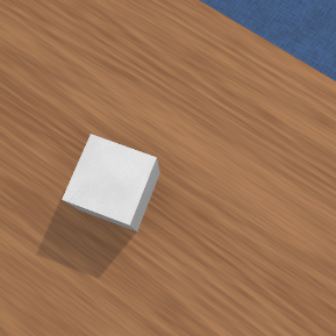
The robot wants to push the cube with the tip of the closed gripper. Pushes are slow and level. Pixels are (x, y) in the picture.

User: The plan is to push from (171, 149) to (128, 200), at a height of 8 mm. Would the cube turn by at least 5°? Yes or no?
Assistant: Yes
